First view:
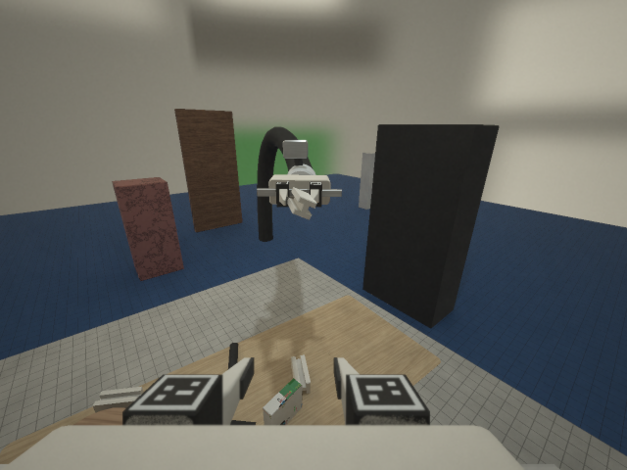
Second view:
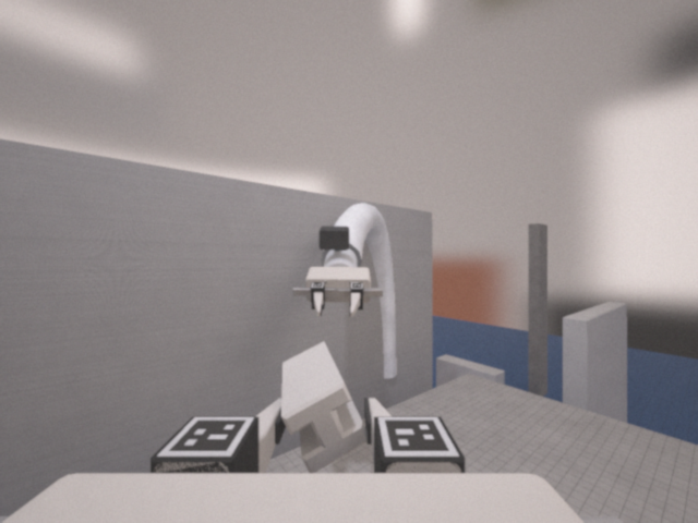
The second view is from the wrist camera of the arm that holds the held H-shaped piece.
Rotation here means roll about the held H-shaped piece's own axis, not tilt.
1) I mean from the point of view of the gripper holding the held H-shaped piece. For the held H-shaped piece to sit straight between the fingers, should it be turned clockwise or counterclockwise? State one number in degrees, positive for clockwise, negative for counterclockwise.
25
